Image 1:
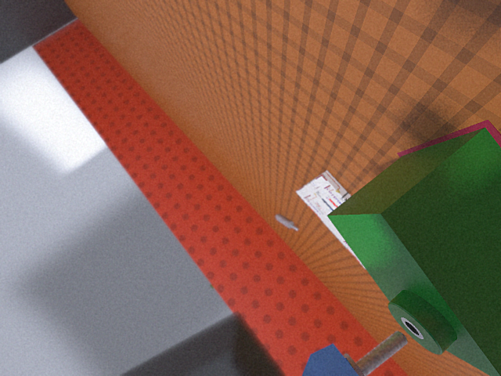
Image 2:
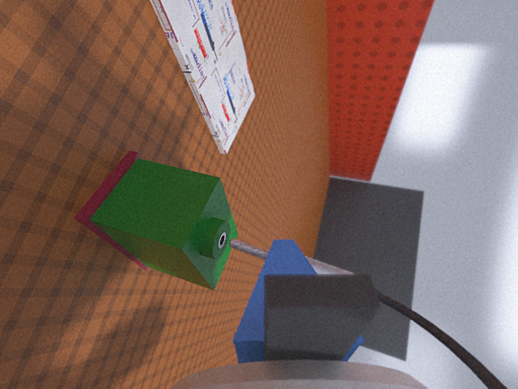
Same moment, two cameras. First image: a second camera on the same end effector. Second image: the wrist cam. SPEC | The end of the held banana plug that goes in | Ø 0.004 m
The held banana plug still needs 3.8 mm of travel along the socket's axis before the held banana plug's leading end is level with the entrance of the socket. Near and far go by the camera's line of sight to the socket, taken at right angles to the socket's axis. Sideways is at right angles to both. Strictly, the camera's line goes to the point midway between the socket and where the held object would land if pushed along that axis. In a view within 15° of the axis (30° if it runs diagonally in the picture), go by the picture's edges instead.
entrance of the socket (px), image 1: (411, 328)
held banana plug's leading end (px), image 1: (403, 336)
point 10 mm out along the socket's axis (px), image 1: (389, 349)
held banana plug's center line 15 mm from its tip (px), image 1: (365, 365)
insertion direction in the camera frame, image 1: [0.80, -0.57, 0.17]
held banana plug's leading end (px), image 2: (230, 242)
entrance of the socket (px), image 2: (222, 240)
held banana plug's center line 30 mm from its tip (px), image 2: (295, 266)
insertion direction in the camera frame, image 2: [-0.94, -0.22, 0.26]
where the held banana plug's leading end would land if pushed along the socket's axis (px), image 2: (222, 239)
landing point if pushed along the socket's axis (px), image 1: (411, 327)
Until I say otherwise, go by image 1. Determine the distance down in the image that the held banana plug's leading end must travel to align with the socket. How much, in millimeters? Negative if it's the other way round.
0.1
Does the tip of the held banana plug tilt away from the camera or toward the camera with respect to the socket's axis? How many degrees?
away, 5°
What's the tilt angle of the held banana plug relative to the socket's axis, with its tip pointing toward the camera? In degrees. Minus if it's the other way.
-5
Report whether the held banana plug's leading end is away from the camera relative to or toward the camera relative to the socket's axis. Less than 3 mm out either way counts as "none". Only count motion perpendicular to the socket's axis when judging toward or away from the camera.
none
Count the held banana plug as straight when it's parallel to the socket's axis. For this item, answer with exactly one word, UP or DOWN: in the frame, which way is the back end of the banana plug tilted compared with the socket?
UP
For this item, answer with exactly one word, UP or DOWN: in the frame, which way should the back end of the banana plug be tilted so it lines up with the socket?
DOWN
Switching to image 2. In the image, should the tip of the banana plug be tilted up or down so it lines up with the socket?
down
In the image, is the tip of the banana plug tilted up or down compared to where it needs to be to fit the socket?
up
